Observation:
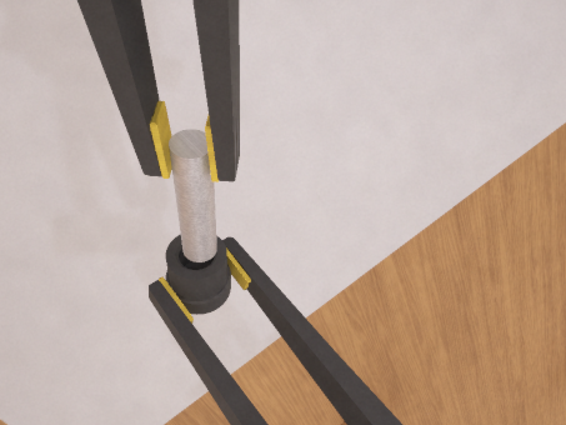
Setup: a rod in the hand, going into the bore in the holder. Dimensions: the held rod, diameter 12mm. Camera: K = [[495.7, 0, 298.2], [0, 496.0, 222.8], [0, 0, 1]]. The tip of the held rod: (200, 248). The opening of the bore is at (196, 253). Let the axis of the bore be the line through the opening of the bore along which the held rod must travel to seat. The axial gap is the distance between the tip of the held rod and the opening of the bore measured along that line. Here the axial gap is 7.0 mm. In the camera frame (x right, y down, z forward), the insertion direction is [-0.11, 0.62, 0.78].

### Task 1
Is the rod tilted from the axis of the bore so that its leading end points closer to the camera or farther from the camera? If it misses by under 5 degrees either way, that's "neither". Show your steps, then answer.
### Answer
Leading end at (200, 248)
30 mm back along its center line: (195, 191)
If it were straight, that would be at (195, 191)
The difference has a component of 0.1 px closer to the camera
At about 2.41 px/mm, that's 0.1 / 2.41 = 0.0 mm
Its tail end leans asin(0.0 / 30) = 0° that way
=> neither
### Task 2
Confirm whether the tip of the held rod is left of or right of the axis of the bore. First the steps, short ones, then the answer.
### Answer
Leading end at (200, 248), bore at (196, 253)
Gap along the axis ≈ 7.0 mm
Pushed straight in, it lands at (200, 259)
Its miss has a component of 3.9 px right
Scale that way ≈ 2.78 px/mm
Offset = 3.9 / 2.78 = 1.4 mm
=> right
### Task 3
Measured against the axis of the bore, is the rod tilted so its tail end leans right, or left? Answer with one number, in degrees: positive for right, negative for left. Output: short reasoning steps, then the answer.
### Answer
Leading end at (200, 248)
30 mm back along its center line: (195, 191)
If it were straight, that would be at (195, 191)
The difference has a component of 0.2 px left
At about 3.31 px/mm, that's 0.2 / 3.31 = 0.1 mm
Its tail end leans asin(0.1 / 30) = 0° that way
=> 0
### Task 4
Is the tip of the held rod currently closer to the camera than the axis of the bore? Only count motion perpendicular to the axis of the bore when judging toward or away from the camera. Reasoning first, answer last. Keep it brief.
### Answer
Leading end at (200, 248), bore at (196, 253)
Gap along the axis ≈ 7.0 mm
Pushed straight in, it lands at (200, 259)
Its miss has a component of 6.2 px closer to the camera
Scale that way ≈ 2.24 px/mm
Offset = 6.2 / 2.24 = 2.8 mm
=> yes
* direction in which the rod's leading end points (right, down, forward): [-0.10, 0.62, 0.78]
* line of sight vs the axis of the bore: 35 degrees
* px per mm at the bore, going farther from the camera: 2.2
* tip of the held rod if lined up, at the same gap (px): (195, 242)
